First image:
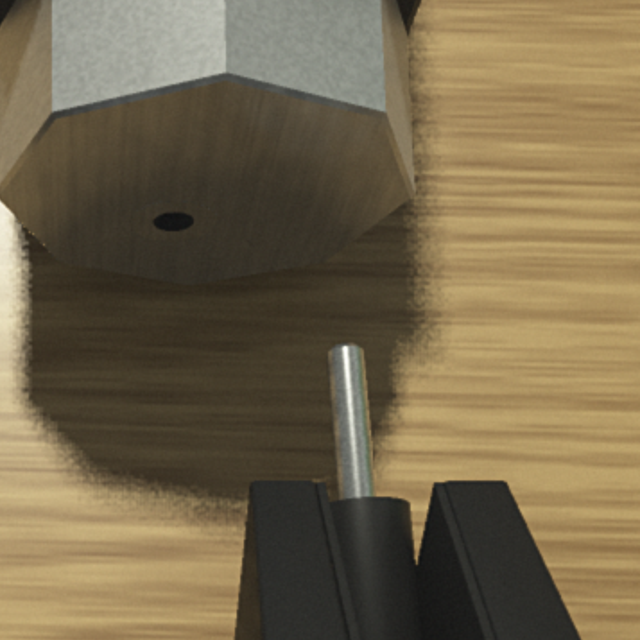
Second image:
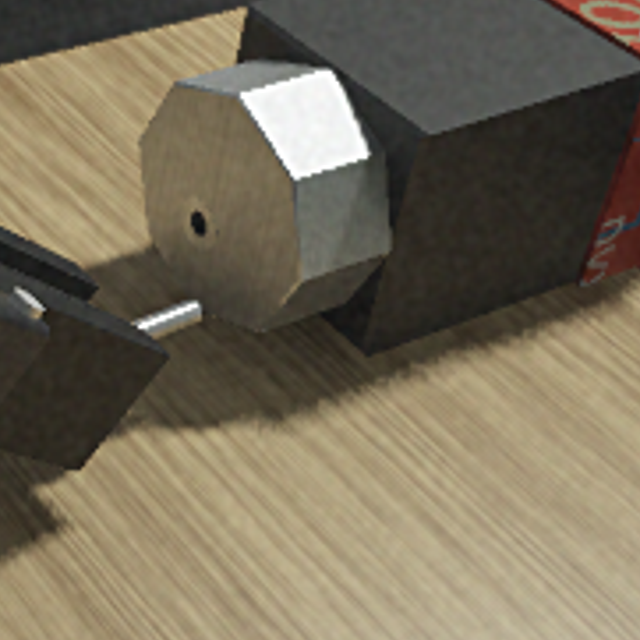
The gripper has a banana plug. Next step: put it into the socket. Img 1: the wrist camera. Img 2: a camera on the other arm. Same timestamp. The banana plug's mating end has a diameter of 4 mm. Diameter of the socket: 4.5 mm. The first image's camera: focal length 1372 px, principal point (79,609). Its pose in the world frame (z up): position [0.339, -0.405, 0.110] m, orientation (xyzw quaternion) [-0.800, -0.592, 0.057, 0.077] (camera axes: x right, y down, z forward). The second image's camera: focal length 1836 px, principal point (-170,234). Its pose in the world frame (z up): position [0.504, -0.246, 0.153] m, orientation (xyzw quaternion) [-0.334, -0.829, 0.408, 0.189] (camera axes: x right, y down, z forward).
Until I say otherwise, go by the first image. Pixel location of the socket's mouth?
(173,221)
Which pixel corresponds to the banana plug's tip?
(344,347)
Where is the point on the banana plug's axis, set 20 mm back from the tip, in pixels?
(359,528)
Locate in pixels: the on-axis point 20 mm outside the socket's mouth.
(176,395)
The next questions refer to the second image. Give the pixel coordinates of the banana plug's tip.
(196,310)
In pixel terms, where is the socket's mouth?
(199,223)
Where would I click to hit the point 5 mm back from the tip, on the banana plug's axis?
(172,319)
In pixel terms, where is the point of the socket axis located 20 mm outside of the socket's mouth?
(102,253)
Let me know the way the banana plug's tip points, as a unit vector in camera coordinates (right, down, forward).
[0.86, -0.29, 0.42]
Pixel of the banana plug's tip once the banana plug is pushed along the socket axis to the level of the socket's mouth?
(266,286)
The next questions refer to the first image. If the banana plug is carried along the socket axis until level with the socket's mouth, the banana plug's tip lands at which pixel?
(339,224)
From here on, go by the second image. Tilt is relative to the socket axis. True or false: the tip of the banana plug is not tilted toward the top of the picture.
False
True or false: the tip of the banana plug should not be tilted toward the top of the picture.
True
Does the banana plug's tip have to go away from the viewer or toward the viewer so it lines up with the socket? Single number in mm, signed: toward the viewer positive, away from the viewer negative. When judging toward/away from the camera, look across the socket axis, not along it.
-12.3
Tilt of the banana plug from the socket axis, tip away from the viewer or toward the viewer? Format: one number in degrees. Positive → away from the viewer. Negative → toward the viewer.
1
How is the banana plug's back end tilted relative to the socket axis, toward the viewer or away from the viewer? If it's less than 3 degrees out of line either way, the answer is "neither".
neither
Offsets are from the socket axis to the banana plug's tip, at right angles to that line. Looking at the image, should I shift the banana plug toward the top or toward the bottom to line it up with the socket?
Shift it toward the top of the image.
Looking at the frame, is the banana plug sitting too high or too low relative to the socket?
Too low
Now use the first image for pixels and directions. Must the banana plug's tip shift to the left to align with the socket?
Yes
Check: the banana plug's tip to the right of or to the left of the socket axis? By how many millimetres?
18.0 mm right
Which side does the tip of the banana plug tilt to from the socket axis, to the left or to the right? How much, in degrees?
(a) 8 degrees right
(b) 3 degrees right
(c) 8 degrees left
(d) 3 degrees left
d
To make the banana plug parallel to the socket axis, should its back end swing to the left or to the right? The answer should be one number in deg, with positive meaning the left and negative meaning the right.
3
